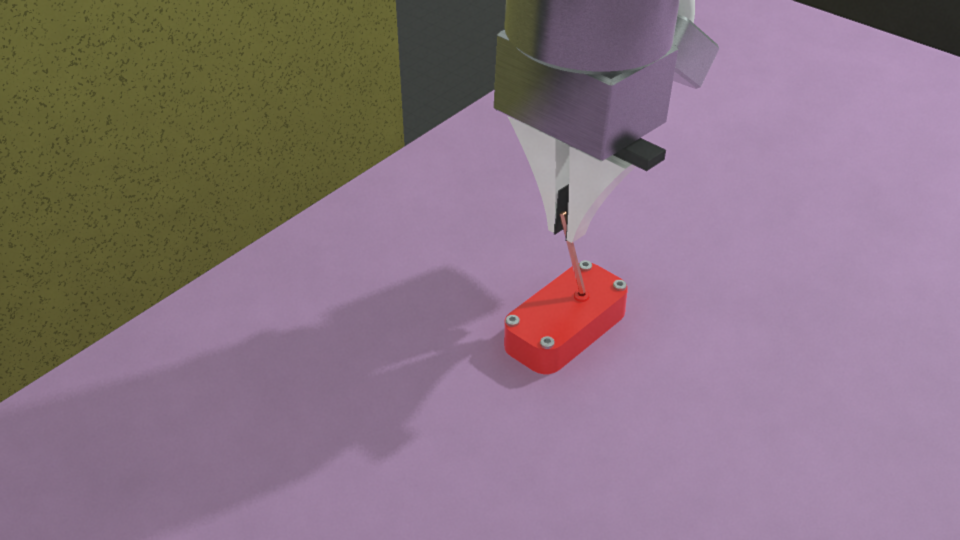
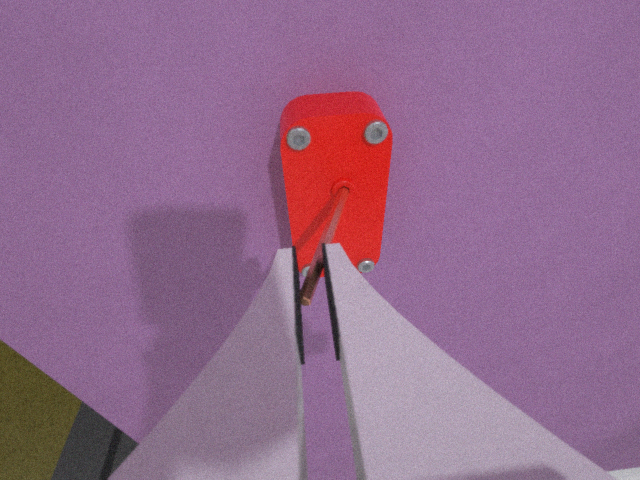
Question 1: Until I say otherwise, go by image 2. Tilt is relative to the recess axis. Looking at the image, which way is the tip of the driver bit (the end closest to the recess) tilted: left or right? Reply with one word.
right

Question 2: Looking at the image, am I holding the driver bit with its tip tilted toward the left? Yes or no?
No

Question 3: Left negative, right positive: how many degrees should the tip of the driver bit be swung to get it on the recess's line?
-19.6°
